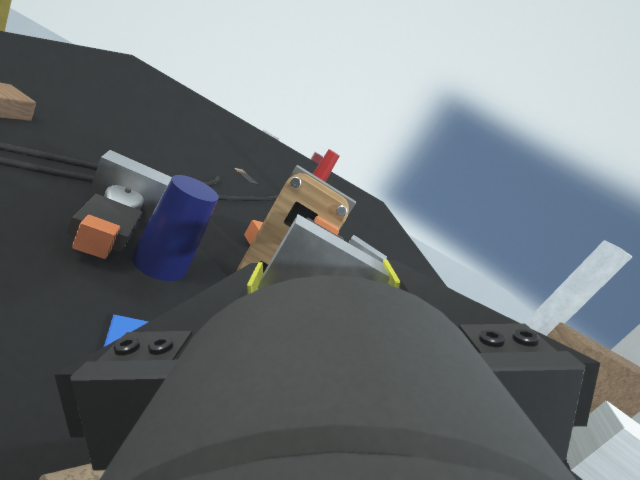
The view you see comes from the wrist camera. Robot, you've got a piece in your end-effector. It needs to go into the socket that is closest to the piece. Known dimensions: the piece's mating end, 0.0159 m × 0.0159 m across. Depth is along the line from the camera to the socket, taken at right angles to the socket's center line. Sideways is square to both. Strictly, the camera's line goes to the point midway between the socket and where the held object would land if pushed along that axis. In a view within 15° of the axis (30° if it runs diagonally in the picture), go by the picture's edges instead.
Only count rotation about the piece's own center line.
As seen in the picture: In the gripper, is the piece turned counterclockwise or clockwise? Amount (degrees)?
Clockwise, 32°

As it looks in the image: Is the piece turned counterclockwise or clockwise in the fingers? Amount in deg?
Clockwise, 32°
